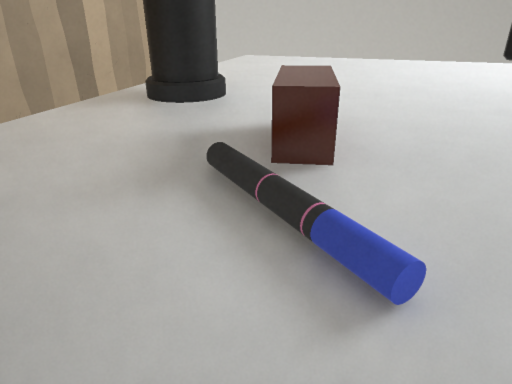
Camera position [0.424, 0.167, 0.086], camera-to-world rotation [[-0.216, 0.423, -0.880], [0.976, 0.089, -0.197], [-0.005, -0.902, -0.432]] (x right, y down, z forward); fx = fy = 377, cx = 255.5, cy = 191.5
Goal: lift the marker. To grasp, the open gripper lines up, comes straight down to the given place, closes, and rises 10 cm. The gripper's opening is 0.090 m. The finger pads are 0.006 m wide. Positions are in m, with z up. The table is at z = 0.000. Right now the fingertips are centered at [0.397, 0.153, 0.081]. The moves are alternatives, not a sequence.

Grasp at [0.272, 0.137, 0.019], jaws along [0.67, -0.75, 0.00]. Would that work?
No.

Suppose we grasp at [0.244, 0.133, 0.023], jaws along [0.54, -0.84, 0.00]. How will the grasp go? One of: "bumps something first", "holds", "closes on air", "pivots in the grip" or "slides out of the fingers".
closes on air

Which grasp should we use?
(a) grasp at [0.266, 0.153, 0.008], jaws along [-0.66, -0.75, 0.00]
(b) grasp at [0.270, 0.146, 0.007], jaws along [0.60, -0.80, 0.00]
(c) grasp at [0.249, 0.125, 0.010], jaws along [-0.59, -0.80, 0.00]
(b)
